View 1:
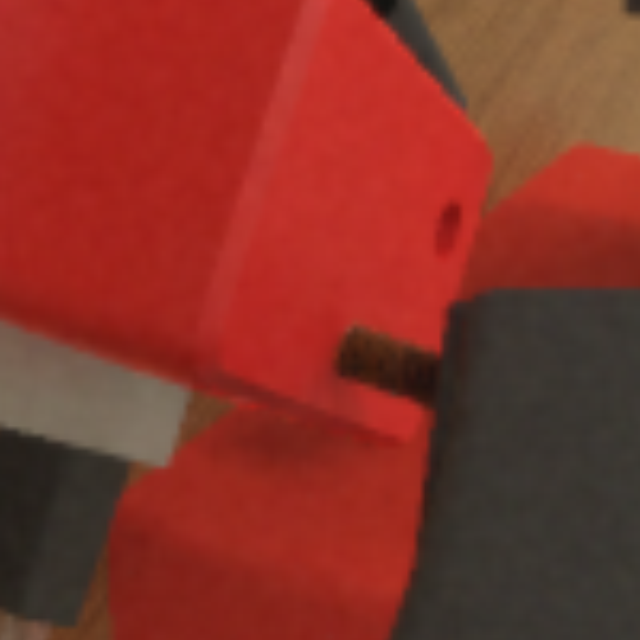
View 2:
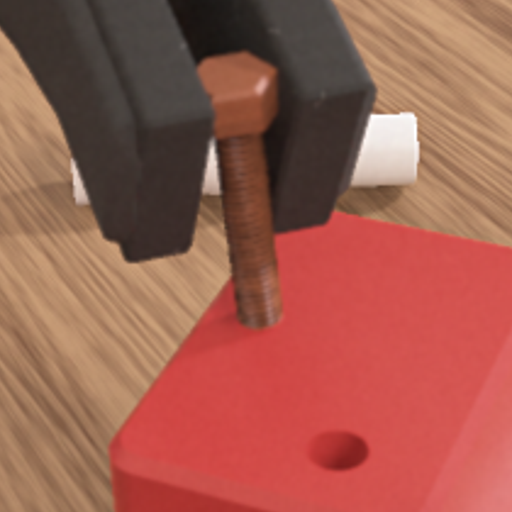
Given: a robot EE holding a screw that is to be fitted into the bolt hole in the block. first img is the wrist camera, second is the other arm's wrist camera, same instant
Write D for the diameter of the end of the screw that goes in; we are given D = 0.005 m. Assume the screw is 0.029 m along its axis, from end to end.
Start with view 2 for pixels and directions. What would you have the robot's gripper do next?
Tilt the screw's rear end 5 degrees to the right and 2 degrees away from the viewer, pivoting on its tip. Move the screw 7.8 mm to the right and 21.1 mm toward the viewer. Then push it straight in.
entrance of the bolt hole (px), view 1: (447, 230)
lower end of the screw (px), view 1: (346, 349)
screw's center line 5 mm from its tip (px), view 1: (399, 367)
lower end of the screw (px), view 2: (260, 316)
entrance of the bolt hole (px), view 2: (337, 450)
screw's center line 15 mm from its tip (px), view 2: (245, 198)
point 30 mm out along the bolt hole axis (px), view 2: (344, 181)
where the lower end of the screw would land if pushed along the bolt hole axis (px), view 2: (260, 319)
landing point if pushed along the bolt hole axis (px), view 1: (342, 347)
